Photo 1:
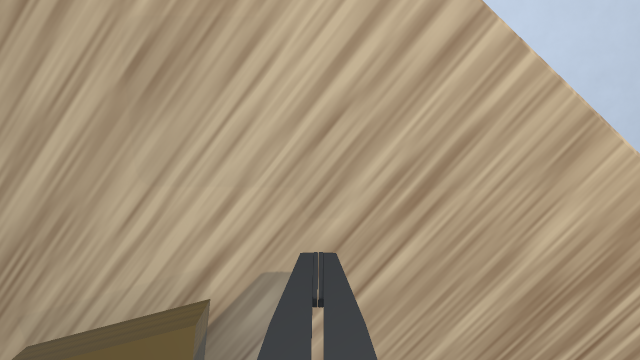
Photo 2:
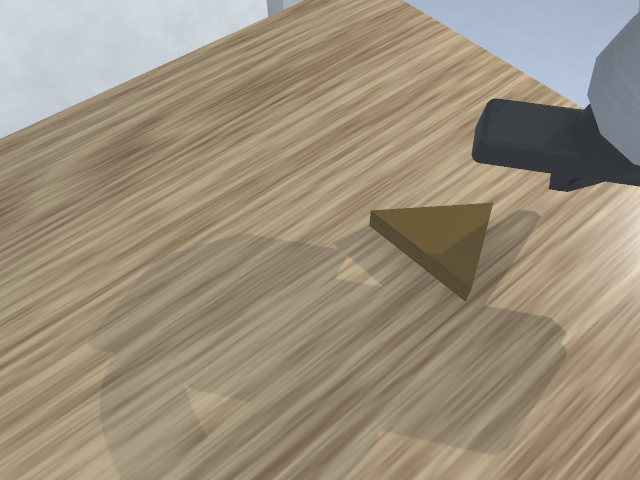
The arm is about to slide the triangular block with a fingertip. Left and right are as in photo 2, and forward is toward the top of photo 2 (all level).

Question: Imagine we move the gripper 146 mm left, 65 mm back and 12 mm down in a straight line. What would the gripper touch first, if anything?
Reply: The triangular block
